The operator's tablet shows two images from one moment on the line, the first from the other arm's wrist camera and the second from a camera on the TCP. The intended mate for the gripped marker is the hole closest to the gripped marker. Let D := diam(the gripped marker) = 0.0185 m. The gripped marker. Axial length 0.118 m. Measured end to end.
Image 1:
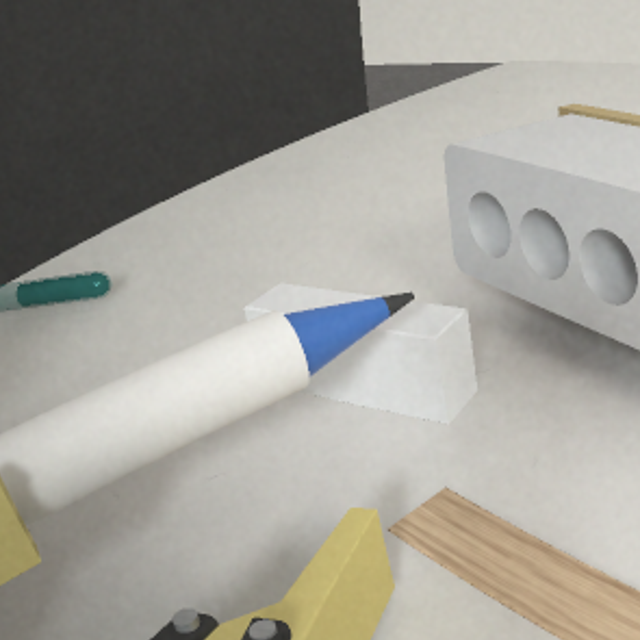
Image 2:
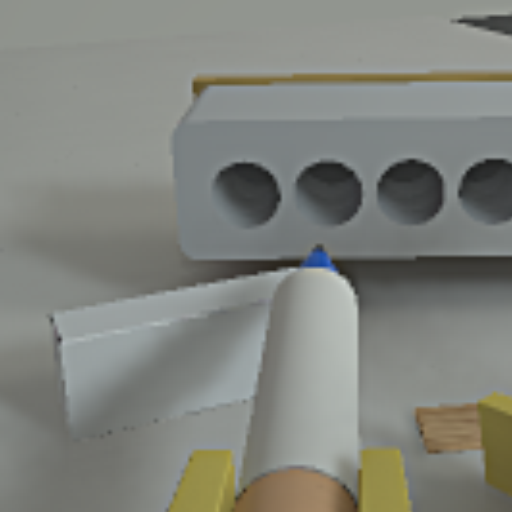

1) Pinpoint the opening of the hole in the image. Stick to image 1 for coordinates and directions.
[543, 244]

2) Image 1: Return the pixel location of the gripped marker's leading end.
[412, 295]

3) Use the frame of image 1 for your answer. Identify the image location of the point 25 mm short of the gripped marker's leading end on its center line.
[323, 333]

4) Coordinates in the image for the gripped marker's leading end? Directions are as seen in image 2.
[319, 248]

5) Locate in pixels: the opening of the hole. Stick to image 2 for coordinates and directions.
[328, 194]

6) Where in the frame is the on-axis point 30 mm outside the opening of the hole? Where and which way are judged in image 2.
[324, 230]

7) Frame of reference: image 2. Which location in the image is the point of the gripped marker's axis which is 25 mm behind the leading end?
[315, 289]

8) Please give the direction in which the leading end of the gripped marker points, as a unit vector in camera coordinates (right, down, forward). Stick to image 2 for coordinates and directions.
[-0.01, -0.33, 0.94]

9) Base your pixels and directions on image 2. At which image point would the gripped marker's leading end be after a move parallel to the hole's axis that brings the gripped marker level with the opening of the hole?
[325, 194]

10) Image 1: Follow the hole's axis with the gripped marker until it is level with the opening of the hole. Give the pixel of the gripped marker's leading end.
[541, 243]

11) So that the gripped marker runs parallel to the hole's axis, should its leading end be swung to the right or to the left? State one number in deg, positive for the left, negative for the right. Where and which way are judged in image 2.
-1

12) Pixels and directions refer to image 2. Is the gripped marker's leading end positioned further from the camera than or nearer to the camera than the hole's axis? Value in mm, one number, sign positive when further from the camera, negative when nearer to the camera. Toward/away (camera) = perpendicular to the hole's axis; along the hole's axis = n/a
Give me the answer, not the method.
0.1
